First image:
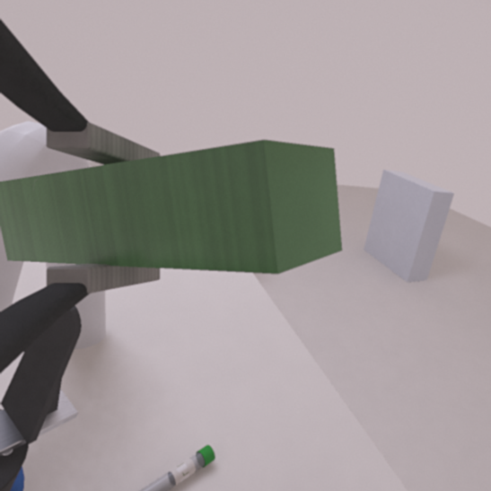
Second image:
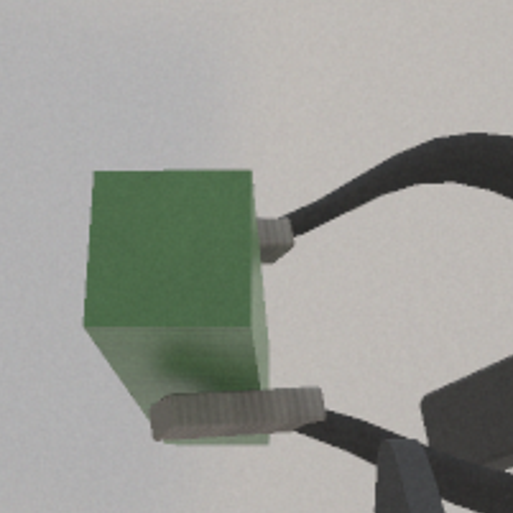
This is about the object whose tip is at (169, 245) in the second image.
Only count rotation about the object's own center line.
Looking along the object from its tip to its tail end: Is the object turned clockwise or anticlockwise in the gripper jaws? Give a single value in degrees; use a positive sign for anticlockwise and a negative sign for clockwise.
-9.1
